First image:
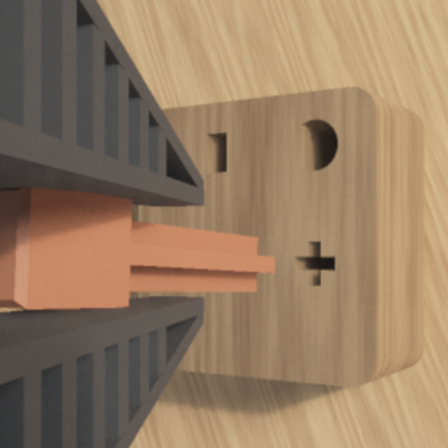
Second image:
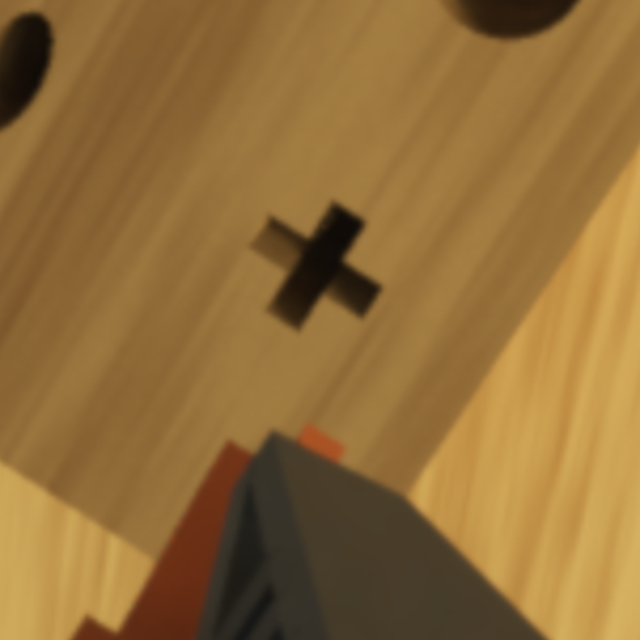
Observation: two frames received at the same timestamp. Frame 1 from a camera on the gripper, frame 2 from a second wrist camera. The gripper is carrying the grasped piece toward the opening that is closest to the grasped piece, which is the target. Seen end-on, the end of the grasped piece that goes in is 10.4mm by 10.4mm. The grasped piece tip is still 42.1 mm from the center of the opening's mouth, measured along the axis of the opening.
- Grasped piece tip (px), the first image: [251, 264]
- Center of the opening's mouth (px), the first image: [314, 263]
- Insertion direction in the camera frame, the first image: [0.53, 0.00, 0.85]
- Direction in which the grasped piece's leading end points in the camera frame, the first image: [0.50, 0.05, 0.86]
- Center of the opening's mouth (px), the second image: [315, 266]
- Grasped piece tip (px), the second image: [286, 495]
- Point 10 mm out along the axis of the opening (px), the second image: [289, 302]
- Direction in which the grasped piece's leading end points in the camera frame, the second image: [0.17, -0.31, 0.94]
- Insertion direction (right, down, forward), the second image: [0.22, -0.33, 0.92]
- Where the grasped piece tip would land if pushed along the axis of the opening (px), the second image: [396, 313]
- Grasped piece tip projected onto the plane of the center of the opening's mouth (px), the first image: [342, 262]

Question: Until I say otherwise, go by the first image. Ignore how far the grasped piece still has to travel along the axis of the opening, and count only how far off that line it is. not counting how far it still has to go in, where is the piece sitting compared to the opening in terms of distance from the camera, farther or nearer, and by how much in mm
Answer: nearer, 7.4 mm

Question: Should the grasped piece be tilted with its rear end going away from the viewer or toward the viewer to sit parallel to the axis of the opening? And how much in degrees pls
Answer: Away, 2.1°

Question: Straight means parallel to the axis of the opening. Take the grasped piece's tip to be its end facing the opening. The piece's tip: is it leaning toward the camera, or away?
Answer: away

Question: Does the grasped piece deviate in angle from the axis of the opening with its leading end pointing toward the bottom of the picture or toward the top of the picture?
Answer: Down

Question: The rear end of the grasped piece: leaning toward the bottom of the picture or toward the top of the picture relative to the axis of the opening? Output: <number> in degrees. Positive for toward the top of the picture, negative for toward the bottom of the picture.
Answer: 2.7

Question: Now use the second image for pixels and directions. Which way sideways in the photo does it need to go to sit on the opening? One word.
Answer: left

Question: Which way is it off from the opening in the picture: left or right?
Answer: Right
